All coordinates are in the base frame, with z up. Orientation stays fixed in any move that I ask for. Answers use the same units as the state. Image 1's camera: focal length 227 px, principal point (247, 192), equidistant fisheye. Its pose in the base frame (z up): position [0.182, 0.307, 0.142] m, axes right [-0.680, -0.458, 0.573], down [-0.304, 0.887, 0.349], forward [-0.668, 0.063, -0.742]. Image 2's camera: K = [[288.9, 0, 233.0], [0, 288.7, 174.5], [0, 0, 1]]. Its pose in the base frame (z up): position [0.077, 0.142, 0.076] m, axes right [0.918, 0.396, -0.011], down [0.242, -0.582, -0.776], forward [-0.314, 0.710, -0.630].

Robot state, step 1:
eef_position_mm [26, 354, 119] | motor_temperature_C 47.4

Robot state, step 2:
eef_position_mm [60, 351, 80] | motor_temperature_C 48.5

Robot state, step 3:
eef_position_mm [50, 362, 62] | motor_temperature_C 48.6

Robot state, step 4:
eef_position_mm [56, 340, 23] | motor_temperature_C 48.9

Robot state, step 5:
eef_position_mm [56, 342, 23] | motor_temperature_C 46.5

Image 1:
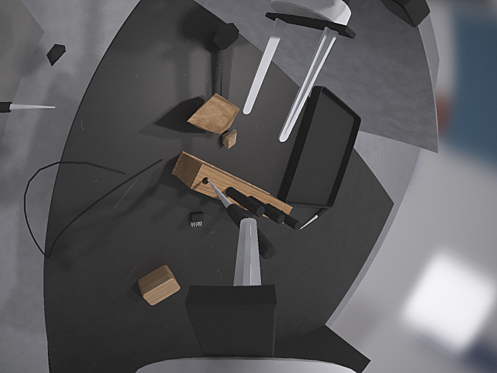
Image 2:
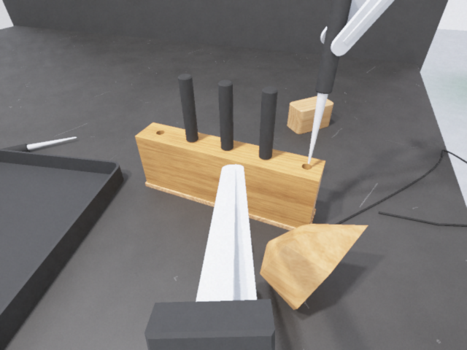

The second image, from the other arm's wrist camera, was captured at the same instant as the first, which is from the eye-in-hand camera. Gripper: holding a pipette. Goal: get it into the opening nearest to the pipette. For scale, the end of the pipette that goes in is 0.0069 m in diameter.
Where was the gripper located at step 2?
[60, 351, 80]
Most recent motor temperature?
46.5 C
